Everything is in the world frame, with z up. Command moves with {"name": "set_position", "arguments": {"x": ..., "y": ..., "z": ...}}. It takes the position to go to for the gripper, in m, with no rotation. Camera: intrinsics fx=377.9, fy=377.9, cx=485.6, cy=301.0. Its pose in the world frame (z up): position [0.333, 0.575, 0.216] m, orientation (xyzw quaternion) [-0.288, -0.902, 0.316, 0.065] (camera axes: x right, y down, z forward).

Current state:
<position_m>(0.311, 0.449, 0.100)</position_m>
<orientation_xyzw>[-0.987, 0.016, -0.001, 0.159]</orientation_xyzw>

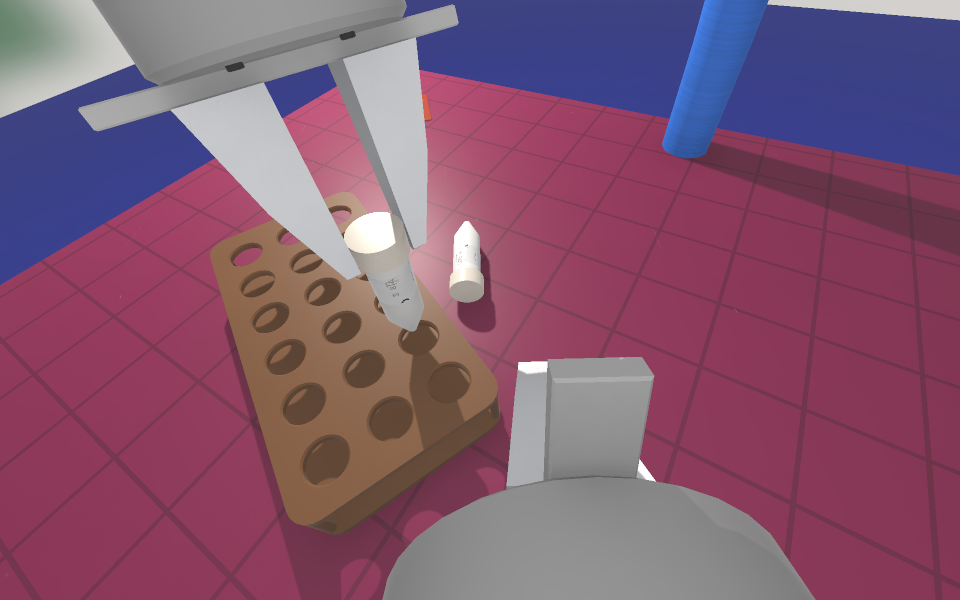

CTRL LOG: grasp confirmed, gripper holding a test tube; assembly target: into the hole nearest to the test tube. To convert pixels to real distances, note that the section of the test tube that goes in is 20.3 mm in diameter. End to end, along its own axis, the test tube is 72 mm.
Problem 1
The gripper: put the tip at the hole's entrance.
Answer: {"name": "set_position", "arguments": {"x": 0.310, "y": 0.452, "z": 0.094}}
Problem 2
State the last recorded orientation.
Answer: [-0.987, 0.016, -0.001, 0.159]
